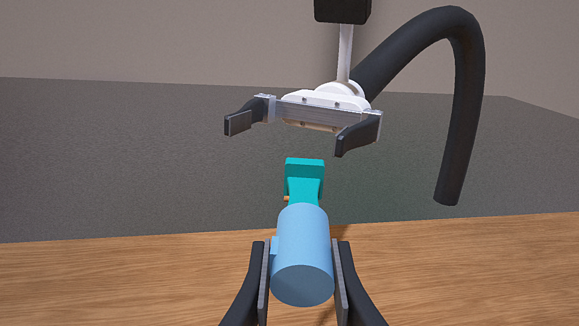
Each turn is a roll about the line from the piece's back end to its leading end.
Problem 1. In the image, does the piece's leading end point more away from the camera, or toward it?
Away
